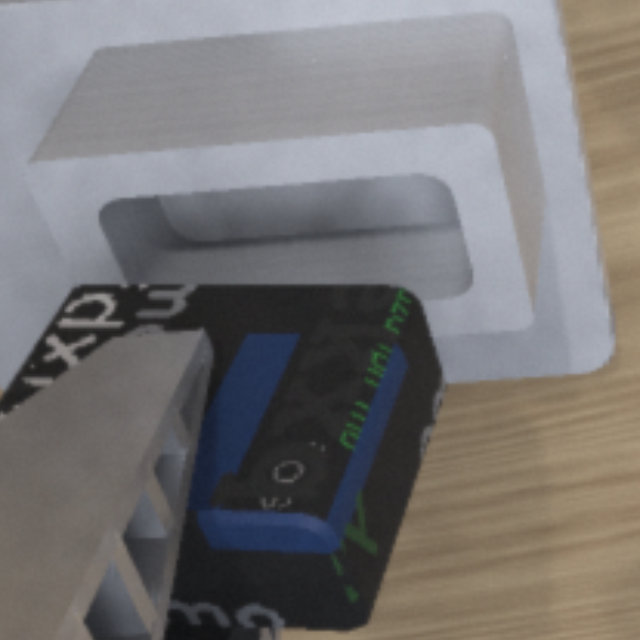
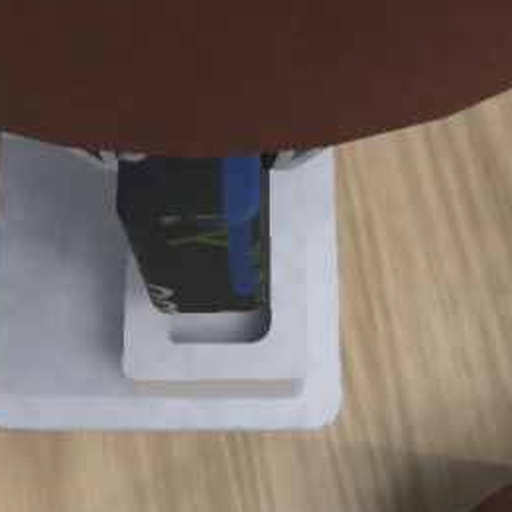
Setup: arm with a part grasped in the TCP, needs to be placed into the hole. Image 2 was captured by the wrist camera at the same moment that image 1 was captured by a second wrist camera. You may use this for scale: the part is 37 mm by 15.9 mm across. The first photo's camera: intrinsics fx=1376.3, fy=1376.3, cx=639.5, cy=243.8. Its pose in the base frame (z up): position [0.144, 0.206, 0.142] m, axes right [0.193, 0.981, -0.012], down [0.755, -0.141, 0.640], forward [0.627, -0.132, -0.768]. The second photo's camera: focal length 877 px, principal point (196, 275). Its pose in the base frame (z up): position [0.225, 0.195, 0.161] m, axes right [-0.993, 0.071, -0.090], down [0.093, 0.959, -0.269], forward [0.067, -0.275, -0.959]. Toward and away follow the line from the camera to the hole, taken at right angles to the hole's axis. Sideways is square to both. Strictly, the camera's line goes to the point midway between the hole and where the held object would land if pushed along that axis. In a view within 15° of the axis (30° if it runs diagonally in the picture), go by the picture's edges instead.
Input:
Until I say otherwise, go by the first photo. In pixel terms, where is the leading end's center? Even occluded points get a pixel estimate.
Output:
(261, 338)
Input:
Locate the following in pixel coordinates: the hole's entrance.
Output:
(289, 250)
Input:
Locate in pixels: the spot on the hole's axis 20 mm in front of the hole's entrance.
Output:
(246, 382)
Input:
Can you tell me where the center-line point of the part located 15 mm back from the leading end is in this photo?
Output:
(205, 452)
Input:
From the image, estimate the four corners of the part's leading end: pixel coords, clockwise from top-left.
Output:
(73, 285), (412, 285), (445, 391), (125, 385)
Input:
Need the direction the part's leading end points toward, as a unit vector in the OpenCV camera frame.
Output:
[0.14, -0.65, 0.75]
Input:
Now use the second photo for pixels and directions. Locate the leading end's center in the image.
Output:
(209, 195)
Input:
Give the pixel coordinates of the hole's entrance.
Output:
(215, 226)
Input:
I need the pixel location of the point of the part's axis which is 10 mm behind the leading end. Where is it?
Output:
(203, 160)
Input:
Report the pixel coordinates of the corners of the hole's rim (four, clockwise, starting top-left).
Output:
(163, 118), (268, 115), (271, 343), (159, 344)
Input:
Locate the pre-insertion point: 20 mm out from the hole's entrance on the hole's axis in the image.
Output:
(205, 179)
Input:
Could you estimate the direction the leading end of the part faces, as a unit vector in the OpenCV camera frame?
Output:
[0.09, 0.39, 0.92]
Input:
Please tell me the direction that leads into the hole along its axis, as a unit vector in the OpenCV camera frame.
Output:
[0.09, 0.27, 0.96]
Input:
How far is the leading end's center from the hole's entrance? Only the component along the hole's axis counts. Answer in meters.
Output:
0.0139 m
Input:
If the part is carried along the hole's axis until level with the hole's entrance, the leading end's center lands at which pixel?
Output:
(215, 226)
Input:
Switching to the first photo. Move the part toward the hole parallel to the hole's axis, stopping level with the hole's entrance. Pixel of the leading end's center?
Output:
(289, 249)
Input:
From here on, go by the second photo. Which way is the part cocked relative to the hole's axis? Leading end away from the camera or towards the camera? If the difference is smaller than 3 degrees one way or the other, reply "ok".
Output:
towards
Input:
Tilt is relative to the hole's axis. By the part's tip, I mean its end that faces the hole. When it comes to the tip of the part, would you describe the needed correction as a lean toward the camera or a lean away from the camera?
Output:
Away
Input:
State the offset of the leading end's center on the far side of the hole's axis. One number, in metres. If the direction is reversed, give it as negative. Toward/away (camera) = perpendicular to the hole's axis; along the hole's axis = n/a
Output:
-0.0001
